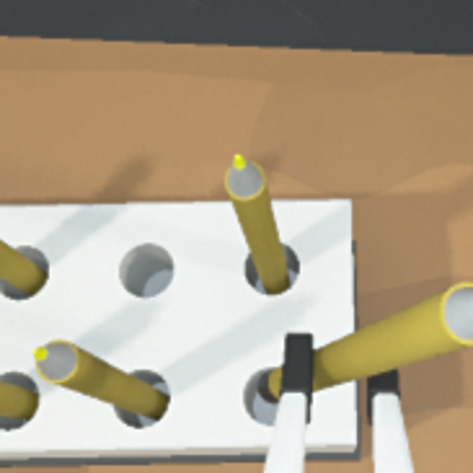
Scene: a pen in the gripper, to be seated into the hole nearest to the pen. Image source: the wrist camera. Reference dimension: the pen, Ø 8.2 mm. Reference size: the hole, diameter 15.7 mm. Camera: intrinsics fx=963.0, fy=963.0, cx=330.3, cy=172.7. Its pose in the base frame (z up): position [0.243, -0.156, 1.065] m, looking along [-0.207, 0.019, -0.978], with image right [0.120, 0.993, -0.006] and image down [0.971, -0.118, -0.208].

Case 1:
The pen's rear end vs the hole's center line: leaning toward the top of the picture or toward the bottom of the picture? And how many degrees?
Down, 1°

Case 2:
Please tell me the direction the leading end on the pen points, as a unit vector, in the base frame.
[0.06, -0.29, -0.95]

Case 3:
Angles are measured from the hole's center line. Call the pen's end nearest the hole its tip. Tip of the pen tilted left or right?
Left

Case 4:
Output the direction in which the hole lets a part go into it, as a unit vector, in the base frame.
[0.10, -0.01, -0.99]

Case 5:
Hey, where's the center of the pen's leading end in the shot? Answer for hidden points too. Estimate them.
(273, 387)

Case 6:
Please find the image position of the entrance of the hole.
(271, 396)

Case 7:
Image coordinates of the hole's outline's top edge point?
(272, 366)

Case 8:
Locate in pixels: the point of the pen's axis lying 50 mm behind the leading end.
(330, 365)

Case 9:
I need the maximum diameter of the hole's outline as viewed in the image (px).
60 px

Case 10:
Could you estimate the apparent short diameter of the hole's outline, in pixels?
58 px

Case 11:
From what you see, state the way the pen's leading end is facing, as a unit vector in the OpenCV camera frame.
[-0.28, 0.29, 0.92]

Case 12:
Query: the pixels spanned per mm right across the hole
3.7

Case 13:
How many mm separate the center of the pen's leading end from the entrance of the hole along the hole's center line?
Unclear when looking along the axis: probably 3 to 31 mm. A side view would settle it.

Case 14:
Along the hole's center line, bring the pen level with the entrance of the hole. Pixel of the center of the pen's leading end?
(279, 396)
